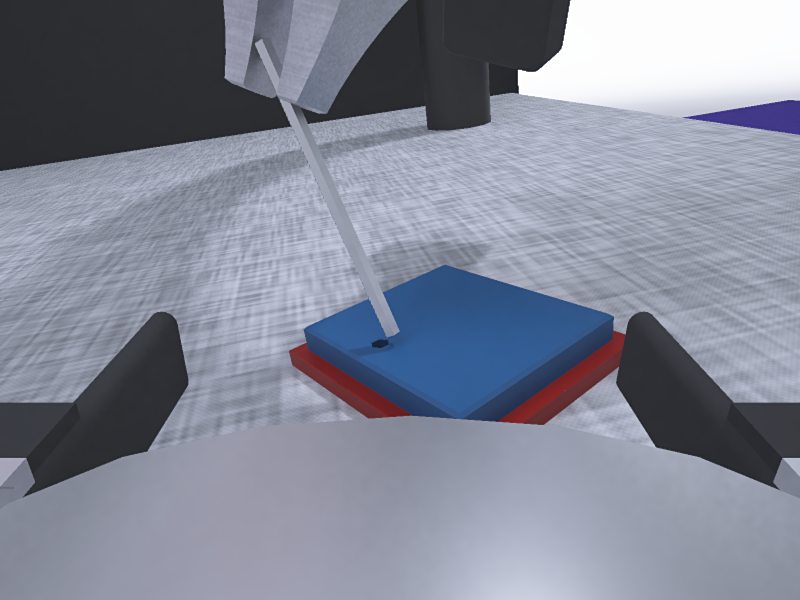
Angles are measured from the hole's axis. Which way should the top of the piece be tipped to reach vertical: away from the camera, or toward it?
toward
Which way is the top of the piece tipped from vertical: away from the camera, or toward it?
away
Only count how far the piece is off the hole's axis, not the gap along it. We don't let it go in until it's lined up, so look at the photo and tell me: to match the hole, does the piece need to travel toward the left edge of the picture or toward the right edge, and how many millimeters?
Toward the left edge, 4.1 mm
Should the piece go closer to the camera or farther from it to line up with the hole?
Farther
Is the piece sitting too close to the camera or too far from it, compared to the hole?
Too close
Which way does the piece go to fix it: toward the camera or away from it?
Away from the camera, 2.2 mm.
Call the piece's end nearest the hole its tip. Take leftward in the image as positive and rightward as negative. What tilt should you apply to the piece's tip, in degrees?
15°
